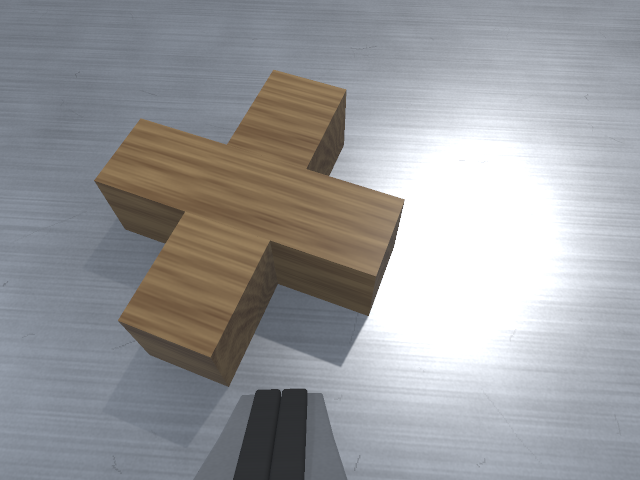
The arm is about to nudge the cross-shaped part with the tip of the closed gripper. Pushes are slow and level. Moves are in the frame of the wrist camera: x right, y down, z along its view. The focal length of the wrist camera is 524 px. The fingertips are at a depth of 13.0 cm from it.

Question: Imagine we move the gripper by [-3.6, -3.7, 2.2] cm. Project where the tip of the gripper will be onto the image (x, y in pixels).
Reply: [164, 265]

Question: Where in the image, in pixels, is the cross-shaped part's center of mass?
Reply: [252, 215]

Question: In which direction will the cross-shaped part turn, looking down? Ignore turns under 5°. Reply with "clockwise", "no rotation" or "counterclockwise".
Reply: clockwise
